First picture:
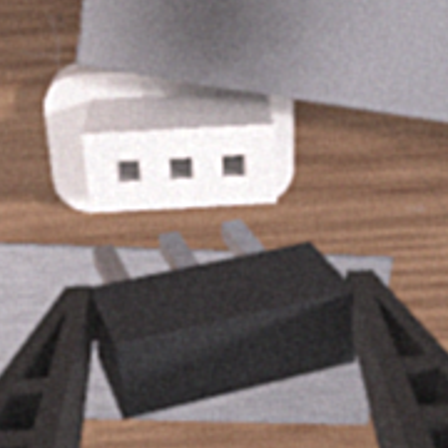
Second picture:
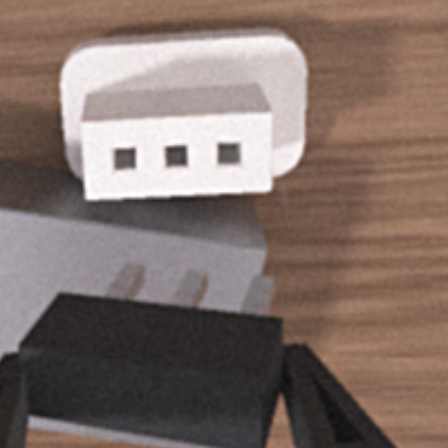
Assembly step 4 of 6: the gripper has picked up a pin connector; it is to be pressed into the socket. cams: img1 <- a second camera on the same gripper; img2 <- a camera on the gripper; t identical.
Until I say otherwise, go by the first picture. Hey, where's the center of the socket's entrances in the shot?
(180, 169)
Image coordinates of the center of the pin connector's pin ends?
(168, 241)
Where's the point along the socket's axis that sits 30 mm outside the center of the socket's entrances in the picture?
(179, 229)
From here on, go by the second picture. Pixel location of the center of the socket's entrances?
(177, 157)
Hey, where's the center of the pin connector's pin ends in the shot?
(198, 278)
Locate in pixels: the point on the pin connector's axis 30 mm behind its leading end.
(153, 366)
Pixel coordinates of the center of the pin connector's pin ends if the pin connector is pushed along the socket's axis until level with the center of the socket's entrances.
(183, 183)
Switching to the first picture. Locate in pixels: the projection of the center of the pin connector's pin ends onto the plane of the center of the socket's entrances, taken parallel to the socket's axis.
(172, 143)
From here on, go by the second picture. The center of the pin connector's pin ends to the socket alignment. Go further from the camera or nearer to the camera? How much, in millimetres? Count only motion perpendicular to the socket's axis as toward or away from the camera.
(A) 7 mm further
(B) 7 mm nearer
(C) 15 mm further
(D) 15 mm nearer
B
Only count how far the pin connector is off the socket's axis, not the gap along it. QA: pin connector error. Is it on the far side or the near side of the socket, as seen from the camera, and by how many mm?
Far side, 7 mm
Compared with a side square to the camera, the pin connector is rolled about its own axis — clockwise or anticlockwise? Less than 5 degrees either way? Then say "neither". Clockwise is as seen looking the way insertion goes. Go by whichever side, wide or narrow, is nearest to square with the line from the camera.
Anticlockwise
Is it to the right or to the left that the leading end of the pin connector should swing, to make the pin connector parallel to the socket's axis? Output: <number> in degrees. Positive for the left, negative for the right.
17.2
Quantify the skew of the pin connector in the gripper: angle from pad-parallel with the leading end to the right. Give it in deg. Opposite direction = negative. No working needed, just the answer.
17.3
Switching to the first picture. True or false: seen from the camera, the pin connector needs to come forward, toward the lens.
False
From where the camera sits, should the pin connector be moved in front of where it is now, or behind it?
behind
